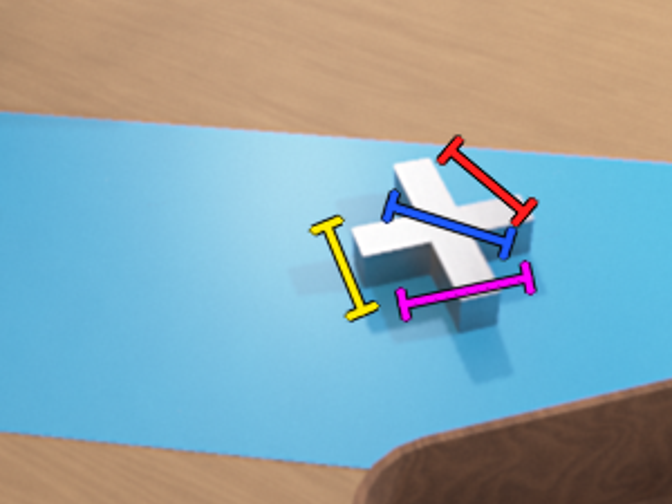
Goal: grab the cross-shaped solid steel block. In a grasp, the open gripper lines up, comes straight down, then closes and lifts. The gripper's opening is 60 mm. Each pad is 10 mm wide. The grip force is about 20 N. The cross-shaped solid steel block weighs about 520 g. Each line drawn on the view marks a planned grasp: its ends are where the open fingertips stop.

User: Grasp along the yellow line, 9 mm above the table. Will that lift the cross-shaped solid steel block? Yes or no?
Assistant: No
